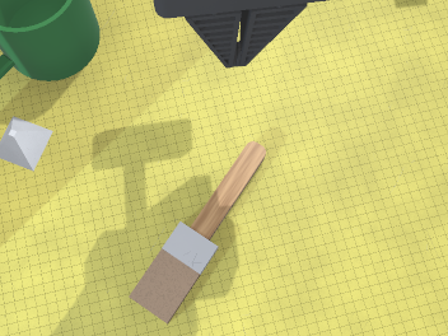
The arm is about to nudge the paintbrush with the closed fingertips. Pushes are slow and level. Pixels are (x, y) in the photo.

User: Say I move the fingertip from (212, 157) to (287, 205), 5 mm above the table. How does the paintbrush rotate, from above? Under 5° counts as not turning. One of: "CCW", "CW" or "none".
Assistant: CW
